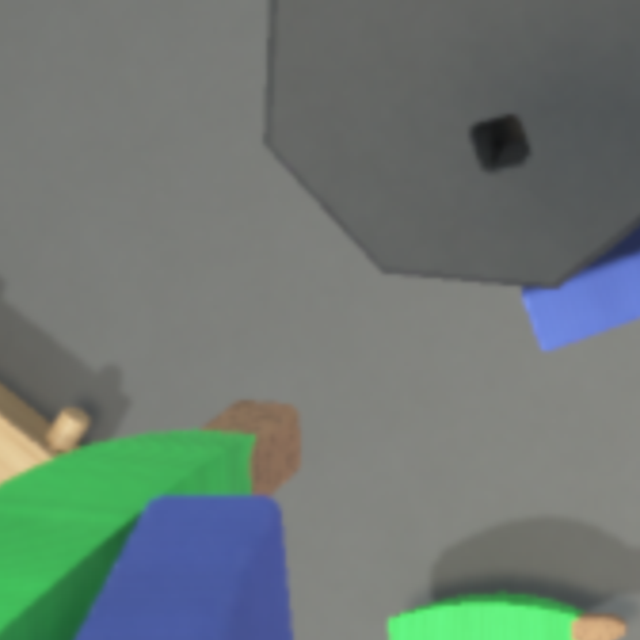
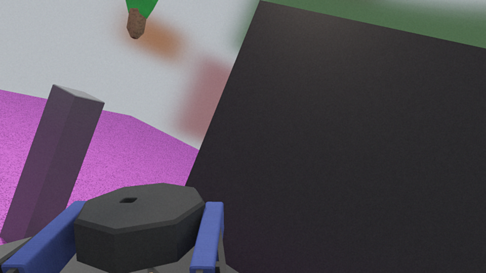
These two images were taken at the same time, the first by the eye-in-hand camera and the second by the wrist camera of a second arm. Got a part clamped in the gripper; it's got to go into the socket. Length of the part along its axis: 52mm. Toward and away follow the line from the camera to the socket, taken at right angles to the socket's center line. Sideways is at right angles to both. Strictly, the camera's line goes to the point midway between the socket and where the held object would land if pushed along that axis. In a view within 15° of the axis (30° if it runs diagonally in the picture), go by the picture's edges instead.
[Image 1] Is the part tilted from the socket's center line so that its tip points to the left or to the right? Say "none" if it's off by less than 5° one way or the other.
Right
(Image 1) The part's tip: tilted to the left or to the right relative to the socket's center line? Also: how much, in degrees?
Right, 12°
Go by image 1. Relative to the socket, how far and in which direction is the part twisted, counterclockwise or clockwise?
It's twisted 17° clockwise.
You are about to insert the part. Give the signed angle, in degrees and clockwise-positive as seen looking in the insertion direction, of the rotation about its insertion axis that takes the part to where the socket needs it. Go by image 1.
-17°
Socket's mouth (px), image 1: [500, 143]
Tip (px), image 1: [285, 421]
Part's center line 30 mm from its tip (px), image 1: [64, 605]
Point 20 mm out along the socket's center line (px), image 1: [470, 209]
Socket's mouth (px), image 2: [128, 200]
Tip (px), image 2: [134, 38]
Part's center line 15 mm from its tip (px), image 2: [140, 2]
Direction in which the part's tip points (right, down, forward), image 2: [-0.16, 0.99, -0.01]
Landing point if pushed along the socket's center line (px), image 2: [141, 196]
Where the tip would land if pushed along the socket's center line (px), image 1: [448, 126]
